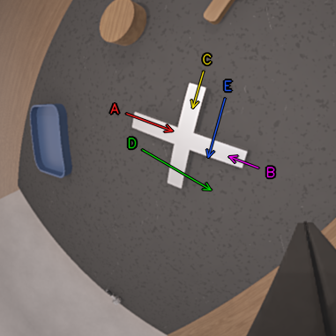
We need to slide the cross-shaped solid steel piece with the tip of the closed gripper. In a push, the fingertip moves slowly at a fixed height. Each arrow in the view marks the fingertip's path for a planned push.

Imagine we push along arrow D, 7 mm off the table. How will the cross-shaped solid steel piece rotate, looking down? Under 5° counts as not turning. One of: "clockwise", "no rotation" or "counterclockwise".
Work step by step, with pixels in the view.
The push goes from (142, 149) to (210, 189).
In the view, it goes mostly right.
The center of mass is at (185, 137).
The push's line passes below the center of mass.
Pushing right, below the center of mass, turns it counterclockwise.
Answer: counterclockwise
